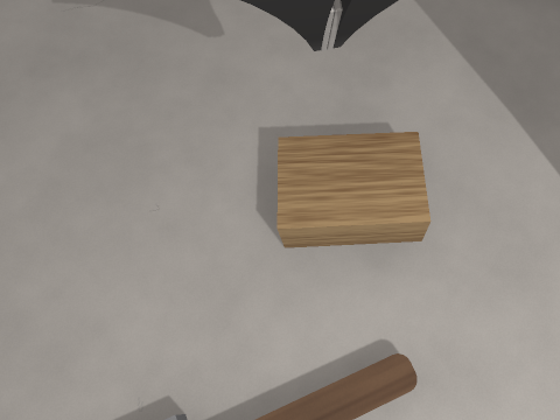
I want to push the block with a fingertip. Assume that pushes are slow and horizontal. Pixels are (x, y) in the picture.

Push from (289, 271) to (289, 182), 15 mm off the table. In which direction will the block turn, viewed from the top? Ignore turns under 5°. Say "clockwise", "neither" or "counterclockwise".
clockwise
